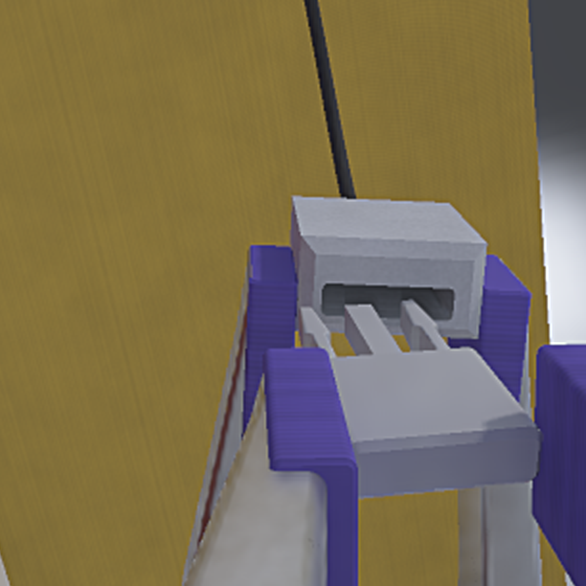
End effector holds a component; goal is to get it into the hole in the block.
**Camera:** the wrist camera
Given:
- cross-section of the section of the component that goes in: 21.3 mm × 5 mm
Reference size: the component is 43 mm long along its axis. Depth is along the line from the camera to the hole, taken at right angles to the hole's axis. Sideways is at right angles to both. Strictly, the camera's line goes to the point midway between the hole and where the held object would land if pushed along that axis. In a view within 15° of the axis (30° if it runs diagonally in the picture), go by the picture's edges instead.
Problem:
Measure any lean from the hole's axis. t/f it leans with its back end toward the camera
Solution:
false

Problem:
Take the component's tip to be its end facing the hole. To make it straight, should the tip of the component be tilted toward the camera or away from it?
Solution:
The tip should be tilted 8° away from the camera.

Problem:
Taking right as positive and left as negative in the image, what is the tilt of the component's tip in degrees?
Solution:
-6°

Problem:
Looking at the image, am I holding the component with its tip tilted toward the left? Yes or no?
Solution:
Yes

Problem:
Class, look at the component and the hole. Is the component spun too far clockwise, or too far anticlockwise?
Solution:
anticlockwise

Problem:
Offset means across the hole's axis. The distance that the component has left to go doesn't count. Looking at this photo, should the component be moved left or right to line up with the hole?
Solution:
It should be moved right.
